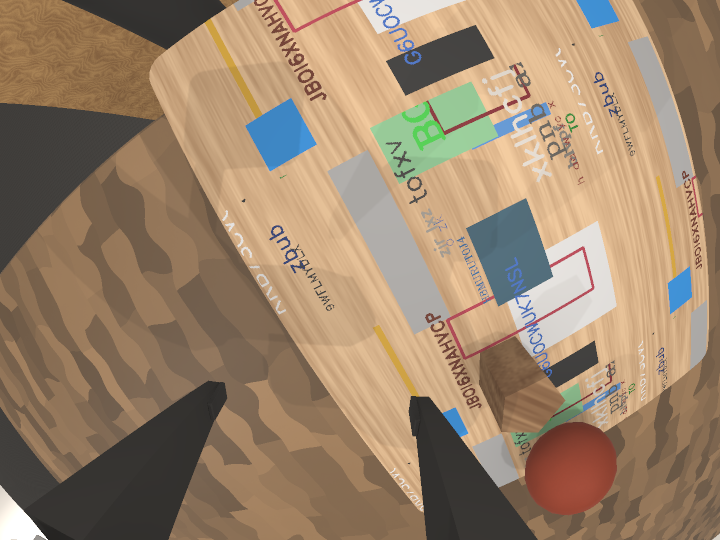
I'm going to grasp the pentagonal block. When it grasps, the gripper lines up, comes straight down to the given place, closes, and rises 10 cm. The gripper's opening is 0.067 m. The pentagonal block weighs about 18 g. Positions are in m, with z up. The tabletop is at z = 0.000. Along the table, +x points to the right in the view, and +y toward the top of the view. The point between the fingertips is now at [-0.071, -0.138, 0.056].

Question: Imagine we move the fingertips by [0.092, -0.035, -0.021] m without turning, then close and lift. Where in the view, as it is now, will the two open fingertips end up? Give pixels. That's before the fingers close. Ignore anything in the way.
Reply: [454, 428] and [575, 417]

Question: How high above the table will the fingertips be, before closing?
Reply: 0.035 m

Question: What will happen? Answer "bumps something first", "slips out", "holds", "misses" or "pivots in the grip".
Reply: holds

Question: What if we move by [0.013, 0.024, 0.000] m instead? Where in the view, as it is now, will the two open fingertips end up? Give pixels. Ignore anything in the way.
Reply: [250, 334] and [452, 344]

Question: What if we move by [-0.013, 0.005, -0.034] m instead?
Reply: [224, 336] and [372, 347]

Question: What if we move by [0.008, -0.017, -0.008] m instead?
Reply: [259, 414] and [424, 423]

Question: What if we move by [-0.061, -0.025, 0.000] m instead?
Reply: [120, 418] and [253, 446]

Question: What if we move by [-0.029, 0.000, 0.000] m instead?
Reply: [161, 382] and [328, 403]

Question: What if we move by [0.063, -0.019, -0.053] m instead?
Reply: [388, 364] and [511, 365]

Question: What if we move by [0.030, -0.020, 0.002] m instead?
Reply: [307, 440] and [480, 442]
